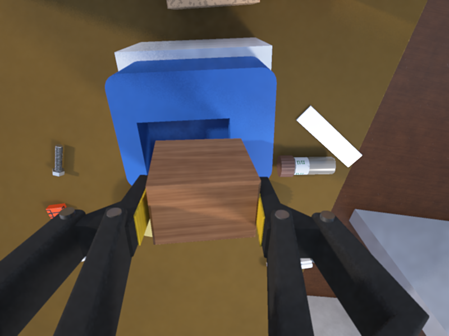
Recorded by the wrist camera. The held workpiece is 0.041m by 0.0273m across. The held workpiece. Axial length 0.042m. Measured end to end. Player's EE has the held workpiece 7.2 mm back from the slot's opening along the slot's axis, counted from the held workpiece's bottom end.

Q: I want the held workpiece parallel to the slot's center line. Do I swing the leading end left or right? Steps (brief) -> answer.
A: Leading end at [199, 163]
30 mm back along its center line: [203, 197]
If it were straight, that would be at [197, 197]
The difference has a component of 6.2 px right
At about 2.42 px/mm, that's 6.2 / 2.42 = 2.6 mm
Its back end leans asin(2.6 / 30) = 5° that way, so its leading end points left
Answer: Right

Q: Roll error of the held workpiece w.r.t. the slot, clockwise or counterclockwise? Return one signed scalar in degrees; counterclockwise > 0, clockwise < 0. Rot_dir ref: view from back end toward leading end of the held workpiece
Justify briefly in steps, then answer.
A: Across its leading end, its midline runs from [160, 165] to [237, 161]
Matched to the slot, that would run from [160, 167] to [237, 159]
So it's rolled about 3° clockwise
Answer: -3

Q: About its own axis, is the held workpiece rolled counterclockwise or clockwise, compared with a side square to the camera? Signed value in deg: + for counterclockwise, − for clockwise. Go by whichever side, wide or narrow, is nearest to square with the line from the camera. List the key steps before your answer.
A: Across its leading end, its midline runs from [160, 165] to [237, 161]
Square to the camera, that would run from [160, 167] to [237, 159]
So it's rolled about 4° clockwise
Answer: -4

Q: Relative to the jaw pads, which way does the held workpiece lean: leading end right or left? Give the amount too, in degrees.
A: 7 degrees left

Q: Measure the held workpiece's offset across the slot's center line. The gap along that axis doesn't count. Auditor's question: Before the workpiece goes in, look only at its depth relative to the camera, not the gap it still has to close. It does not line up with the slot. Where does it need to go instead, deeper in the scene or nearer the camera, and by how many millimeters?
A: Nearer the camera, 3.2 mm

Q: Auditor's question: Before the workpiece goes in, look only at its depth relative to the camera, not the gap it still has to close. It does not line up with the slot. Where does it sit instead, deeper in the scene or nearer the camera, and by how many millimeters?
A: Deeper in the scene, 3.2 mm
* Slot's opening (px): [186, 149]
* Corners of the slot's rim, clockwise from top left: [136, 122], [229, 118], [231, 174], [147, 178]
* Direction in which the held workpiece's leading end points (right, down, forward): [-0.14, -0.48, 0.87]
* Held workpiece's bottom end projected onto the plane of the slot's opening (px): [200, 157]
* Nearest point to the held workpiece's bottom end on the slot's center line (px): [185, 156]
